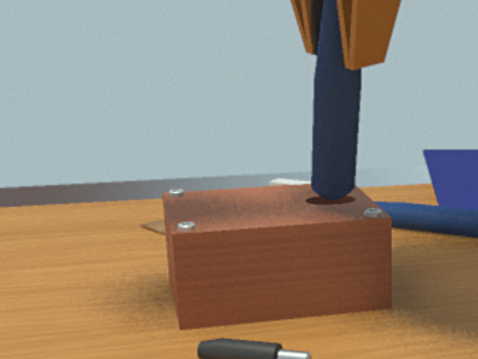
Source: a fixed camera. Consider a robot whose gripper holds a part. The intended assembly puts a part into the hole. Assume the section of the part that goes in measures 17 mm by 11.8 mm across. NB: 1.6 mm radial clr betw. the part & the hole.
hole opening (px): (330, 199)
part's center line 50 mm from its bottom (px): (337, 78)
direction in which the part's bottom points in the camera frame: [-0.09, 0.75, 0.66]
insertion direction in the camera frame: [0.00, 0.95, 0.33]
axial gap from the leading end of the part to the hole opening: 5.2 mm
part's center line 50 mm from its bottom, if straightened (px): (329, 61)
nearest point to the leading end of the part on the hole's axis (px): (330, 187)
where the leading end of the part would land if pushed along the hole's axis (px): (333, 207)
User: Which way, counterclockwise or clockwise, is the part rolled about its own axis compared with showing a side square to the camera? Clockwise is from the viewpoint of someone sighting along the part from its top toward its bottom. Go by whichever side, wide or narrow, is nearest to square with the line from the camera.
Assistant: counterclockwise
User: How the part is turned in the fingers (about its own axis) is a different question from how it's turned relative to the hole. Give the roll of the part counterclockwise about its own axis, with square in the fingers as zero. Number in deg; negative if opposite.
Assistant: -24
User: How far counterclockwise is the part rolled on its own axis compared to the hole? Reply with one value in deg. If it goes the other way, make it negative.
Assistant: 2
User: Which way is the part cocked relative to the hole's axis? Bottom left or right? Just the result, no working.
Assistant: left
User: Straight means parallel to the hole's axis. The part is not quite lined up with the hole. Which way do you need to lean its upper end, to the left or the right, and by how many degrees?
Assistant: To the left, 3°
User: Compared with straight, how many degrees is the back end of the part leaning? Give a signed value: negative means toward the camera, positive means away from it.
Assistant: -23°
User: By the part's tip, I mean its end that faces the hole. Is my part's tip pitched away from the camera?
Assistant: Yes.
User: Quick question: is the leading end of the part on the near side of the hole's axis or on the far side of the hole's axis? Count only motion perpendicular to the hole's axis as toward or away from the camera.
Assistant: near side
